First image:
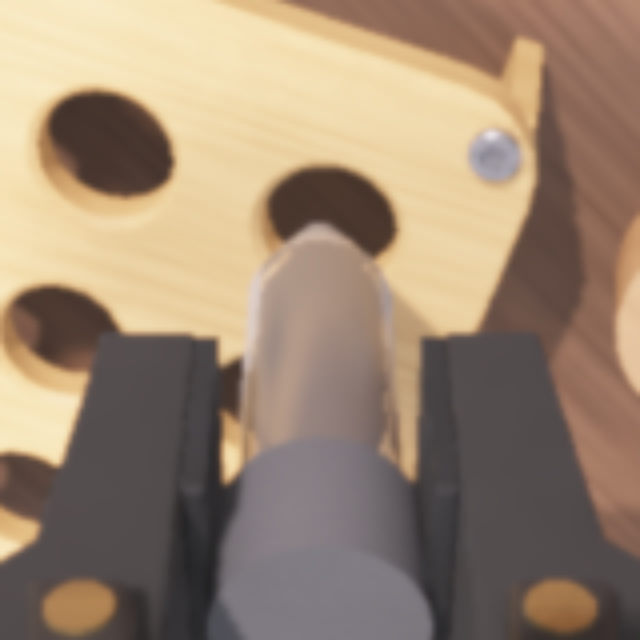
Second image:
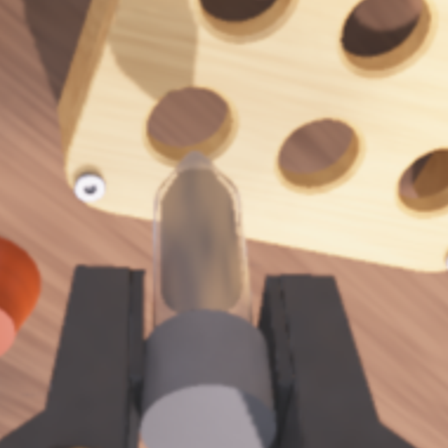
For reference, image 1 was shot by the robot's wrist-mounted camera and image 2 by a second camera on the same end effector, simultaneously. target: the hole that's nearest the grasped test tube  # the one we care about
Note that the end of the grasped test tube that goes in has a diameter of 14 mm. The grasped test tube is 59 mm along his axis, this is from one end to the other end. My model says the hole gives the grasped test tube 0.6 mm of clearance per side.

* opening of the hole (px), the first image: [327, 233]
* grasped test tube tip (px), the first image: [319, 237]
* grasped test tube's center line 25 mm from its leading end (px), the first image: [319, 373]
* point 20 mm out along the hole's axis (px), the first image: [299, 331]
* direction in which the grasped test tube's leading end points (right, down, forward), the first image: [0.00, -0.60, 0.80]
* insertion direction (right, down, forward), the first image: [0.14, -0.58, 0.80]
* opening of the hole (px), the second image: [190, 128]
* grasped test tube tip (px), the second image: [194, 159]
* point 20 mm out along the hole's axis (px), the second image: [211, 199]
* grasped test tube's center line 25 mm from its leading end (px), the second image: [199, 254]
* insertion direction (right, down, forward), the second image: [-0.13, -0.69, 0.71]
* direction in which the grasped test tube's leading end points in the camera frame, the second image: [0.01, -0.68, 0.73]
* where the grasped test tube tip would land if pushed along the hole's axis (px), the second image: [189, 140]
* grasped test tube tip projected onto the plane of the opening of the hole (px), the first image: [327, 212]

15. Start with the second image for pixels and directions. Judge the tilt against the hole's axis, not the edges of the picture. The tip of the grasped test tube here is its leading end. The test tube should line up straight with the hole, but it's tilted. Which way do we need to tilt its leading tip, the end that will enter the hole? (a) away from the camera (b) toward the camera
b

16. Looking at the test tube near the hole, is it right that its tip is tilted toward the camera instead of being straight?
No

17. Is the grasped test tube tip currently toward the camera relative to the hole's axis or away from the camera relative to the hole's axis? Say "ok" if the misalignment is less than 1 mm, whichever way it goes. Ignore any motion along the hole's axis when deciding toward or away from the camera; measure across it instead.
away

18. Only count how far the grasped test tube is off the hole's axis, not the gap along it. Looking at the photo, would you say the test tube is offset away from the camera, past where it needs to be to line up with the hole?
Yes

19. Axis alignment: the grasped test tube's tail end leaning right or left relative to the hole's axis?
left

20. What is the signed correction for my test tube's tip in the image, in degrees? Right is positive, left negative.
-7°

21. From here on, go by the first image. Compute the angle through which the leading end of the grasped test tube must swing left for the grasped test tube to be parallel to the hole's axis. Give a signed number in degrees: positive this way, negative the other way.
-8

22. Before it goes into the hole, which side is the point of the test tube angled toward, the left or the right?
It's angled toward the left.
